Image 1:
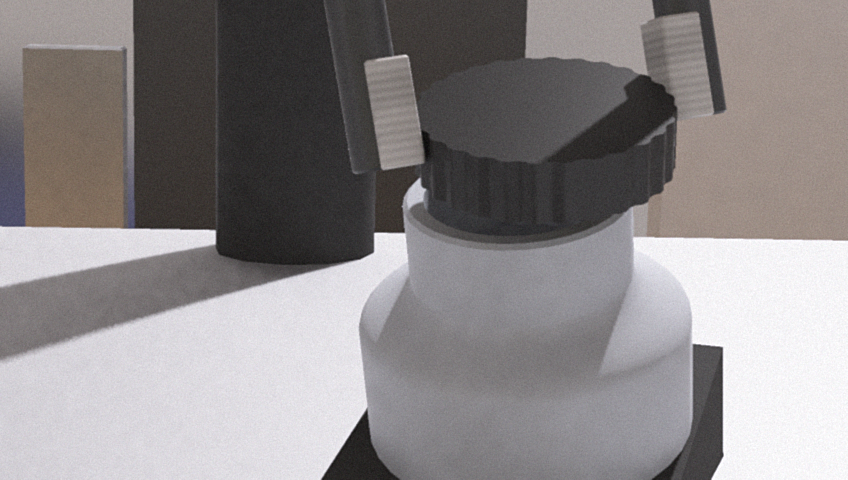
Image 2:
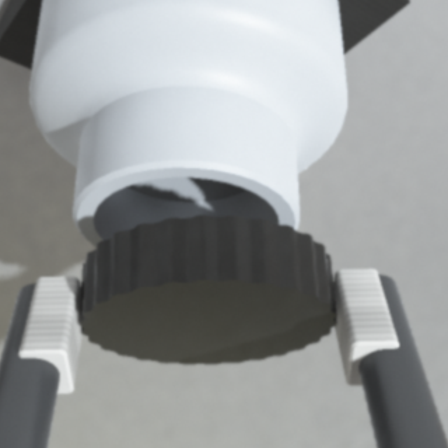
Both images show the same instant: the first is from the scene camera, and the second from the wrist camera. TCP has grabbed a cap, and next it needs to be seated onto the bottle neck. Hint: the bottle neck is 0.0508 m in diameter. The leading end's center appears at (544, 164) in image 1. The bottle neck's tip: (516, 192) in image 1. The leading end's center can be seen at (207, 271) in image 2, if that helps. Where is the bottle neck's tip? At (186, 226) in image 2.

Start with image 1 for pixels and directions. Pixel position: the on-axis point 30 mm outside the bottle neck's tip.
(509, 65)
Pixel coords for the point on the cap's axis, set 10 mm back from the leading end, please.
(544, 121)
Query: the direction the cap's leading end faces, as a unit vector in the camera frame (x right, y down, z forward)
[0.04, 0.88, 0.48]
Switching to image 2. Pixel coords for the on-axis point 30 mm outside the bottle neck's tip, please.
(183, 354)
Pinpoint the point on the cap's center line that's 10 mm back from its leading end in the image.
(208, 313)
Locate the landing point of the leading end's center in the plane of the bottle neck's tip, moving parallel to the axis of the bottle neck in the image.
(207, 238)
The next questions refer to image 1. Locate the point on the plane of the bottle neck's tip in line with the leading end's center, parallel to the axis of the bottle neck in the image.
(546, 199)
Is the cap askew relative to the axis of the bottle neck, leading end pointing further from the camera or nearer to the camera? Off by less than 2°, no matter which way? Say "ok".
ok
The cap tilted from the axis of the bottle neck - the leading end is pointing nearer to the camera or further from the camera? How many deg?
1° further
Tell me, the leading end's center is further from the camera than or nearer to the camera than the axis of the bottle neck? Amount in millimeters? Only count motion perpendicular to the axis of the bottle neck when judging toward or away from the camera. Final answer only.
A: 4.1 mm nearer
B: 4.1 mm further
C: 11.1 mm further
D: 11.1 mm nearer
A
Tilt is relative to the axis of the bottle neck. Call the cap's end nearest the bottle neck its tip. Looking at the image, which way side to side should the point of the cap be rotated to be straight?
Right
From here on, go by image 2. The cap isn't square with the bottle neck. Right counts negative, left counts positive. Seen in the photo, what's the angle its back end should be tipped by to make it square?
2°
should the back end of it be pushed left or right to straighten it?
left
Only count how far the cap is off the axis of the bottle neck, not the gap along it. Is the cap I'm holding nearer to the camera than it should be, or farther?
It's farther than it should be.
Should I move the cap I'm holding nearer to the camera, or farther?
I should move it nearer.
